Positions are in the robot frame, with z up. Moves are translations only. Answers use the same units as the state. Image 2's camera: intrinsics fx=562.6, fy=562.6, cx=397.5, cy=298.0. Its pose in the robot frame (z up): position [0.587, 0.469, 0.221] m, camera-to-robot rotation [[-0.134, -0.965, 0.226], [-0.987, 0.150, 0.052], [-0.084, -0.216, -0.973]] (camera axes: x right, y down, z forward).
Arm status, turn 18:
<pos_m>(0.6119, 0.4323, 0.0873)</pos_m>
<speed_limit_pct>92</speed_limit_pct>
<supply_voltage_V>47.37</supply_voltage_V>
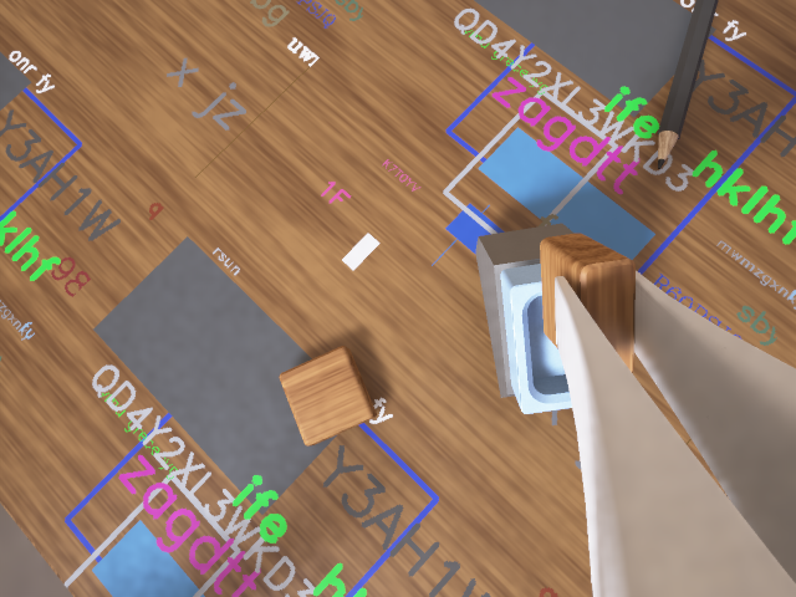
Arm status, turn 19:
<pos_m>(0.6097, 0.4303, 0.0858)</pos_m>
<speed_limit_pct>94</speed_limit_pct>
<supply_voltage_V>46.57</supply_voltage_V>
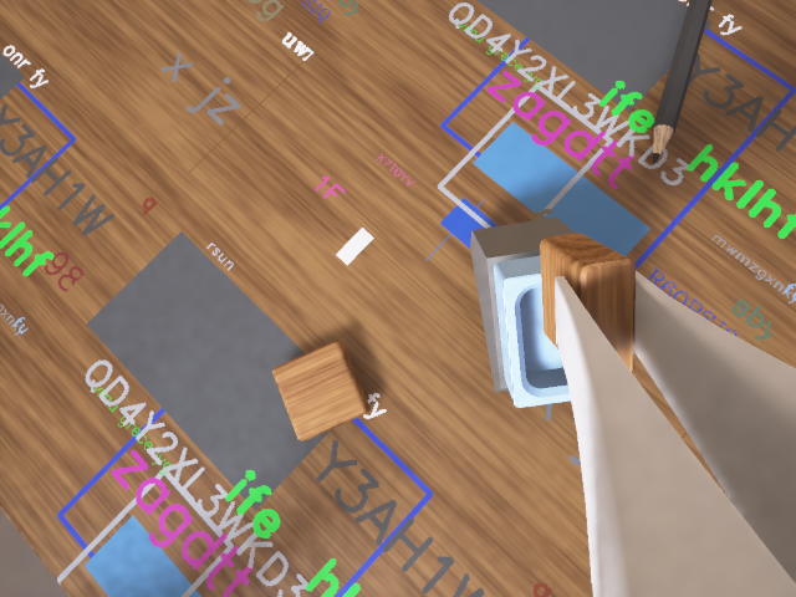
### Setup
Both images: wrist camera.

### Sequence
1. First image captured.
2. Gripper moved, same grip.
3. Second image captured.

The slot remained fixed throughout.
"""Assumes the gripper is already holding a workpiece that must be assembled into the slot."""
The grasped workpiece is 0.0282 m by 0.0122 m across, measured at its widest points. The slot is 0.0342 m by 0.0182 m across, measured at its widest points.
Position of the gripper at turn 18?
(0.6119, 0.4323, 0.0873)

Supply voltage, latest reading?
46.57 V

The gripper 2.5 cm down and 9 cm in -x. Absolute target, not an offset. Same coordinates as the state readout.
(0.5197, 0.4303, 0.0608)
